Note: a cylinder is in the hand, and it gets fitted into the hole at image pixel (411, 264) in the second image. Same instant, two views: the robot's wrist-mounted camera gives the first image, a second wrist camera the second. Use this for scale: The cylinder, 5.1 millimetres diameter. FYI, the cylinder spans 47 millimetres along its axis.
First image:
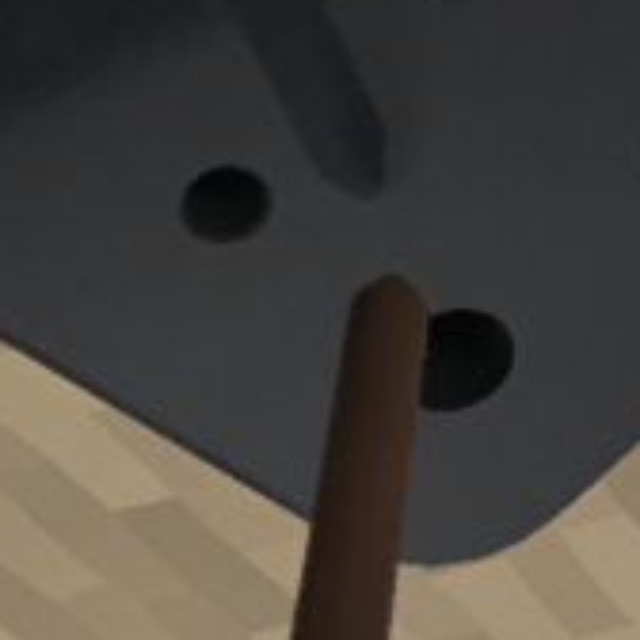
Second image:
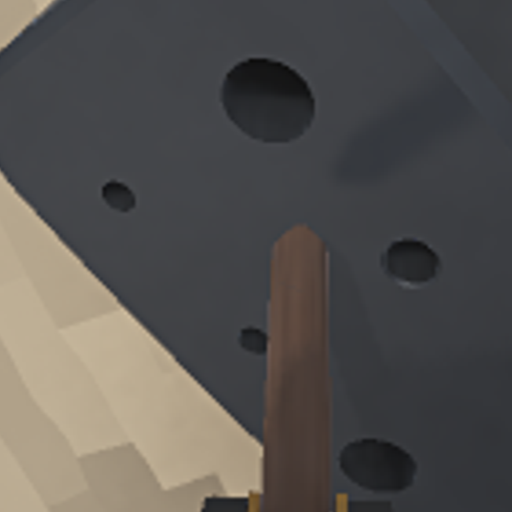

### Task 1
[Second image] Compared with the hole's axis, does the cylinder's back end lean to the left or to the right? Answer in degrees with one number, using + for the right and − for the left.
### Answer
16
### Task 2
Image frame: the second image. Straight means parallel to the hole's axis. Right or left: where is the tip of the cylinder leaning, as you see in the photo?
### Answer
left
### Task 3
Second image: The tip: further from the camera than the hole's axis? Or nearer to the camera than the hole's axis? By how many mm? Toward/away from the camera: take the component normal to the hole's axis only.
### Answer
nearer, 2.5 mm
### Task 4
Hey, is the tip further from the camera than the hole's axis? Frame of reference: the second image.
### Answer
no
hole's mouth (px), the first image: (225, 204)
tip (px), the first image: (393, 286)
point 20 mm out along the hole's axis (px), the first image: (269, 396)
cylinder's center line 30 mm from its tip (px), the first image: (342, 617)
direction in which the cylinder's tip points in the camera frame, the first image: [0.02, -0.50, 0.87]
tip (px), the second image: (300, 232)
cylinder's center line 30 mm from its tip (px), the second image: (295, 490)
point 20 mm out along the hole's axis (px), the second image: (360, 408)
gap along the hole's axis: 4.6 mm
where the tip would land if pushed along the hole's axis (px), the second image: (314, 204)
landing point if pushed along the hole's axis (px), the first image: (379, 246)
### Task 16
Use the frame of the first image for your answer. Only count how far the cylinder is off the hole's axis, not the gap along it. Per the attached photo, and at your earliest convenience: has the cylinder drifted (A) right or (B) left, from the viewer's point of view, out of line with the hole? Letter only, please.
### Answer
A
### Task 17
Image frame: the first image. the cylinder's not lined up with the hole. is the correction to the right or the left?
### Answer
to the left
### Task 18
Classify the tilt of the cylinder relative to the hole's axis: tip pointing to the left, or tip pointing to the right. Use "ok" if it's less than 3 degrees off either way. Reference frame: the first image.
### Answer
right
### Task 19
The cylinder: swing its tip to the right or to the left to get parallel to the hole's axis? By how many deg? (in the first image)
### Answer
left, 15 degrees
